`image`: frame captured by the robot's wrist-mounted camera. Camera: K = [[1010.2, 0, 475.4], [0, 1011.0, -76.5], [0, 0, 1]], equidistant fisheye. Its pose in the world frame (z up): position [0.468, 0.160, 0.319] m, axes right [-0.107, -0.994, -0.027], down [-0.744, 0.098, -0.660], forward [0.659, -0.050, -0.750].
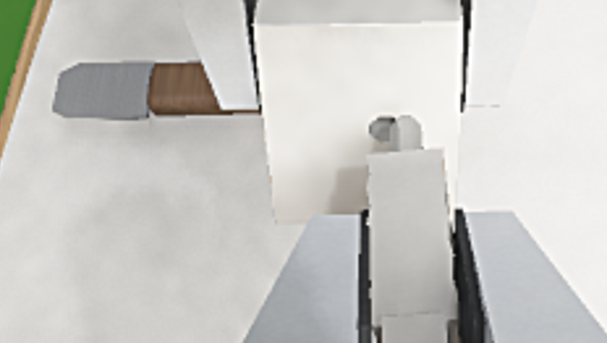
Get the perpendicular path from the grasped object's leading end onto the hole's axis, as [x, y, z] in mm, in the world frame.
[-1.9, 3.2, -5.1]

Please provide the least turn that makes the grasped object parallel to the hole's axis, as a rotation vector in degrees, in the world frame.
[0, 3, 0]

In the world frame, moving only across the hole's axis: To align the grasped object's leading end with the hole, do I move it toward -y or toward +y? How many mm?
+y, 3.2 mm

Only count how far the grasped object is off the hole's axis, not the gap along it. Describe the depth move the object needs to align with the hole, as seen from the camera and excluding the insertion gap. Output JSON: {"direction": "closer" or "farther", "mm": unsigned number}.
{"direction": "farther", "mm": 5.7}

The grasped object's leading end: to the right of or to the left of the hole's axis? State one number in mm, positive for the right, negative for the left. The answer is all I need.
2.8

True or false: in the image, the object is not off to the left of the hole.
True

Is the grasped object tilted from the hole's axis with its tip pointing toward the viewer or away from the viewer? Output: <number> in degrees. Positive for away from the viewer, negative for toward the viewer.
-3

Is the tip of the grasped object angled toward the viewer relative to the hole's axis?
yes
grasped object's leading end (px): [405, 121]
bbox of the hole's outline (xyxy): [369, 116, 402, 142]
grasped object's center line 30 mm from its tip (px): [415, 295]
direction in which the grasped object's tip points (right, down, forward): [-0.09, -0.50, 0.86]
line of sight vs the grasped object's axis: 41 degrees

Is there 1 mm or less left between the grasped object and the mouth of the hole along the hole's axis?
no
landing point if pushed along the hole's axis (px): [404, 97]
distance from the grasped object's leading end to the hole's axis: 6.3 mm
